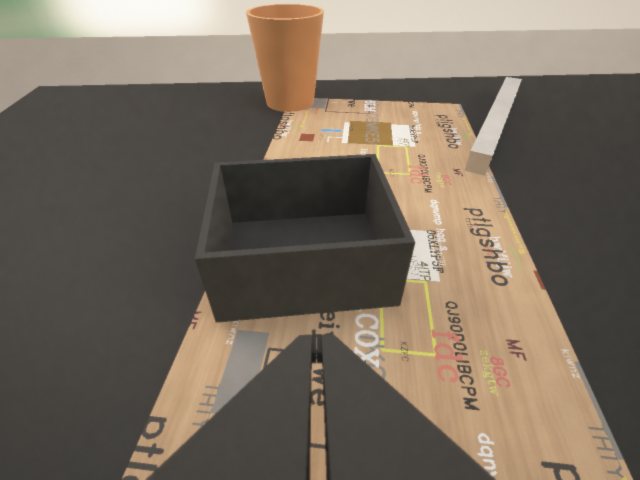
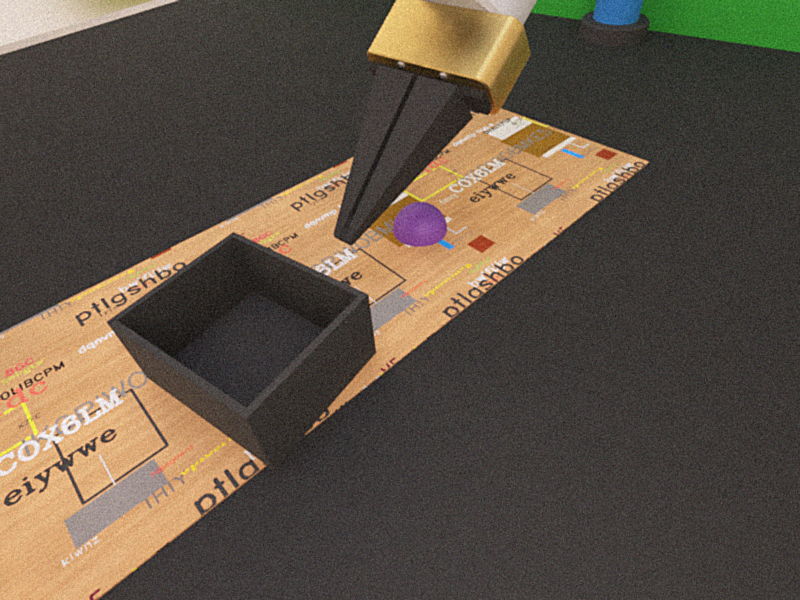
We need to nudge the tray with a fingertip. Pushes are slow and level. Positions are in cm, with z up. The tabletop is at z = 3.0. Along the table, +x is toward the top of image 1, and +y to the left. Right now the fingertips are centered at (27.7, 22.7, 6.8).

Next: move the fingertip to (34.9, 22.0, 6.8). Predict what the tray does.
It slides, and turns counterclockwise by about 10° (seen from above).

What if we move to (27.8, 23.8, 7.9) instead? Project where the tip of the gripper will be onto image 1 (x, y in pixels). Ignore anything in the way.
(290, 321)

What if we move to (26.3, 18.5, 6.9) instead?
(419, 368)

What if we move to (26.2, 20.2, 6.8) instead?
(378, 372)

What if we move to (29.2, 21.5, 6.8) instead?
(340, 310)

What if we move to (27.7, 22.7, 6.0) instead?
(316, 348)

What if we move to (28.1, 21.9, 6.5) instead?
(332, 335)

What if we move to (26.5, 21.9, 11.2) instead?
(338, 297)
